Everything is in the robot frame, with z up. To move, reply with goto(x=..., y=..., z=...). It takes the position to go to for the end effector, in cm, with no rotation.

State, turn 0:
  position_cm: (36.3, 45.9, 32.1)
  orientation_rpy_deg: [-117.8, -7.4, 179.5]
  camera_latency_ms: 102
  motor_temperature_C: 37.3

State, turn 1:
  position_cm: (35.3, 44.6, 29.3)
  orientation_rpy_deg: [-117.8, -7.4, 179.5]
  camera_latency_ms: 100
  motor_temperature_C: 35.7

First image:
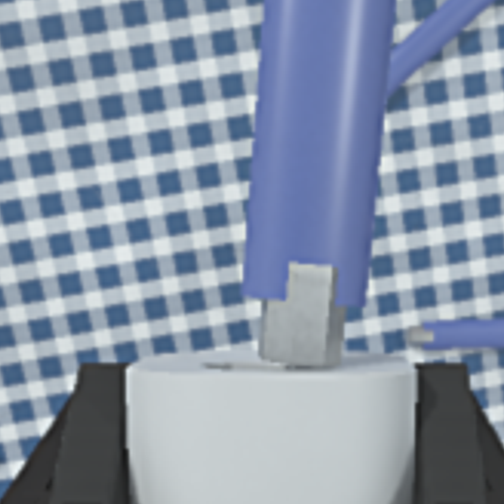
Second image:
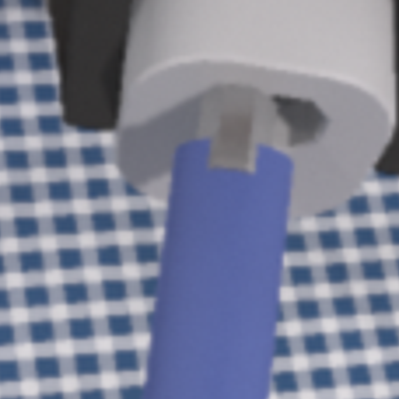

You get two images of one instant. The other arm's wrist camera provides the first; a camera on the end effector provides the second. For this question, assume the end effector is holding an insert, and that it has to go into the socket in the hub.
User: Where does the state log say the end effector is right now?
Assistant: (35.3, 44.6, 29.3)
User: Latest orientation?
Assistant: [-117.8, -7.4, 179.5]
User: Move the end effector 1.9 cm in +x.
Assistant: goto(x=37.2, y=44.6, z=29.3)
